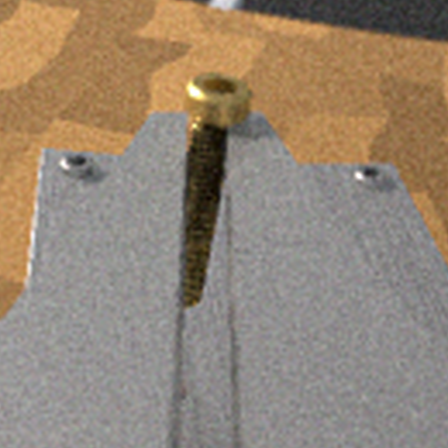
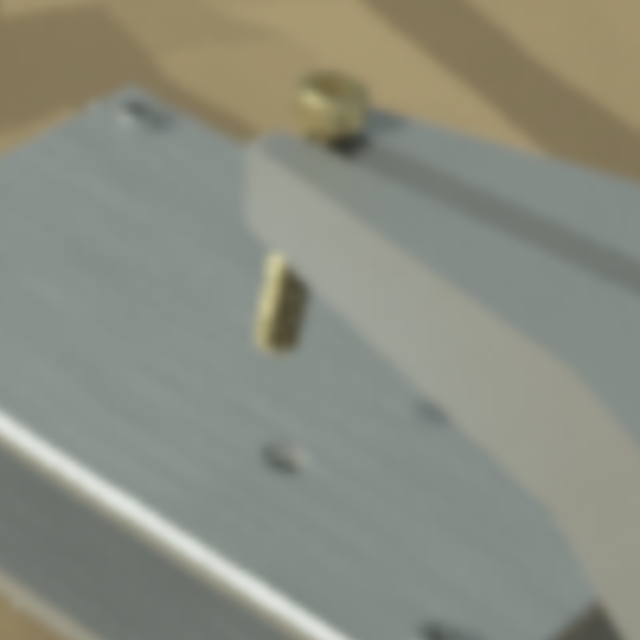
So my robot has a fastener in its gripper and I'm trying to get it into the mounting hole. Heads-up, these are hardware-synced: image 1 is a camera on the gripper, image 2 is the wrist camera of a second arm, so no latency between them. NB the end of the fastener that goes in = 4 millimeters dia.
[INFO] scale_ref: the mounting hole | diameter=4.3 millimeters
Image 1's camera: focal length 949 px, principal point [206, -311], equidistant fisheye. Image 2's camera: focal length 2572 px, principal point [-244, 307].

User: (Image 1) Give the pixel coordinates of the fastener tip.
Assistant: [183, 297]
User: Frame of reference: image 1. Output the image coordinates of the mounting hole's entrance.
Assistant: [170, 387]
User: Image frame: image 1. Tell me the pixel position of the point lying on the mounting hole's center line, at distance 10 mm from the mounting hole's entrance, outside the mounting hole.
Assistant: [180, 323]
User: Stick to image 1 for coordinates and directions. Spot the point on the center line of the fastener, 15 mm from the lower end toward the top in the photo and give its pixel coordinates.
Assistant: [203, 184]
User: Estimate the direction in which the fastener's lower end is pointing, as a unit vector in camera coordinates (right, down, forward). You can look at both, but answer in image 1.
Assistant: [-0.14, 0.99, 0.05]
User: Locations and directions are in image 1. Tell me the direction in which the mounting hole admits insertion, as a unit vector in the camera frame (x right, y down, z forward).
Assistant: [-0.12, 0.99, 0.06]
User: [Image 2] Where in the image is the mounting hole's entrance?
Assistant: [286, 456]
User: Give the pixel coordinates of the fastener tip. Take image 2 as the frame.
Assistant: [276, 342]
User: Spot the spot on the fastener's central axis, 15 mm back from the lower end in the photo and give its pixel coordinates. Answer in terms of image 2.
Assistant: [308, 201]
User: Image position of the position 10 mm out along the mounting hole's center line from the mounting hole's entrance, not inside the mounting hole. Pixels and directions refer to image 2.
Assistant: [305, 370]
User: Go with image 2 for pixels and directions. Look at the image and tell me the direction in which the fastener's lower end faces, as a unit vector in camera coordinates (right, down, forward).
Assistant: [-0.06, 0.81, 0.59]
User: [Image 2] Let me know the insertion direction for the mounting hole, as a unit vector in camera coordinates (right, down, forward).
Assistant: [-0.05, 0.80, 0.60]
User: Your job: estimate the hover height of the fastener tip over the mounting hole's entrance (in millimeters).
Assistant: 11
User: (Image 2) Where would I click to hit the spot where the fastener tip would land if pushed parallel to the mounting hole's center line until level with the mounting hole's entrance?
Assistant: [256, 434]
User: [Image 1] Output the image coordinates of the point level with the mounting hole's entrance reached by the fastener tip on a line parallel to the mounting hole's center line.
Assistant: [172, 365]
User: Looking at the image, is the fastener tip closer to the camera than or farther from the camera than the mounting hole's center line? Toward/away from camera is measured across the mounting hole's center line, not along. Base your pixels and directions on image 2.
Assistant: farther
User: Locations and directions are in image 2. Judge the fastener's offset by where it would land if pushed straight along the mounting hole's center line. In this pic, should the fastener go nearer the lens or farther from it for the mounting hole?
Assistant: Nearer
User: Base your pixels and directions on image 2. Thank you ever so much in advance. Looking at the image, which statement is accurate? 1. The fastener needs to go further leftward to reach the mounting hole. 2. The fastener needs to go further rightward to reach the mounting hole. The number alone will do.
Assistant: 2
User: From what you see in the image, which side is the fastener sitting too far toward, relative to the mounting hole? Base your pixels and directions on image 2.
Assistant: The left
